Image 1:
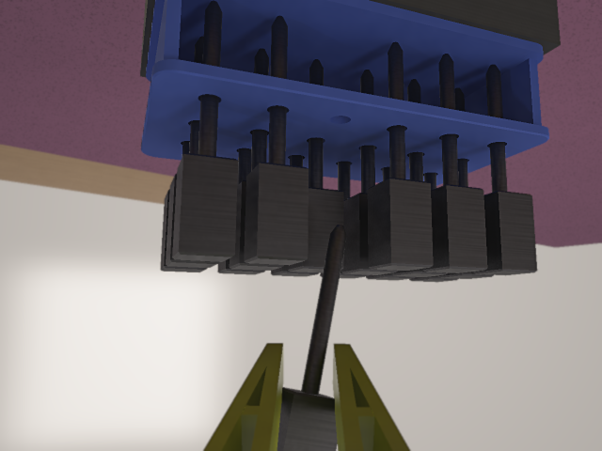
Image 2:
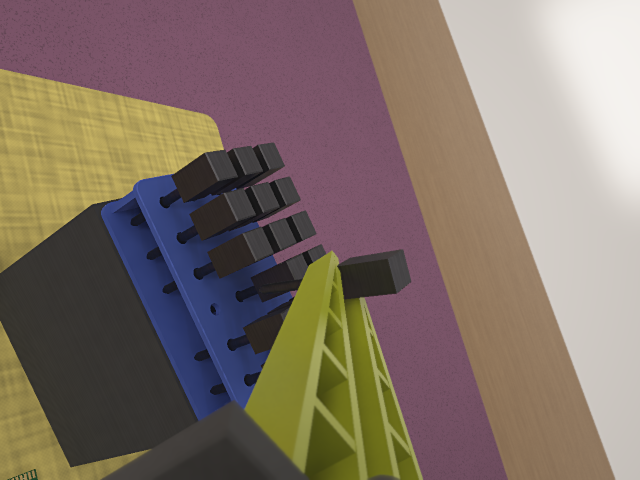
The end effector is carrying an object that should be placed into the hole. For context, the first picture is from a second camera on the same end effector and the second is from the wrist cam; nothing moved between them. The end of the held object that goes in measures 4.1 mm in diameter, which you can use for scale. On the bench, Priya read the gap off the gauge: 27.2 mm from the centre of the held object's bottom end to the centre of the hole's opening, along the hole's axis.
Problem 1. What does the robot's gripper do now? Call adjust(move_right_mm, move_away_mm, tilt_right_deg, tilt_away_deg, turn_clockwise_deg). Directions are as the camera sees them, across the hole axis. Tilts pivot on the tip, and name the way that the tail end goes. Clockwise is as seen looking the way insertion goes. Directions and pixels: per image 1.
adjust(0.0, 0.0, 10, 6, 0)
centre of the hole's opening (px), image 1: (340, 119)
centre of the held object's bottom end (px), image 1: (340, 225)
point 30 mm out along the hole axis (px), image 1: (340, 236)
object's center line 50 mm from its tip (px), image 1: (300, 442)
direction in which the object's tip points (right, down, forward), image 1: [0.19, -0.95, 0.26]
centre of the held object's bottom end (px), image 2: (260, 289)
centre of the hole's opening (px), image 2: (215, 309)
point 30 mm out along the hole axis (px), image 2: (265, 287)
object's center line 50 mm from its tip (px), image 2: (371, 274)
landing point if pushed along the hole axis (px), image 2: (215, 309)
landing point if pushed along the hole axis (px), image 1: (340, 119)
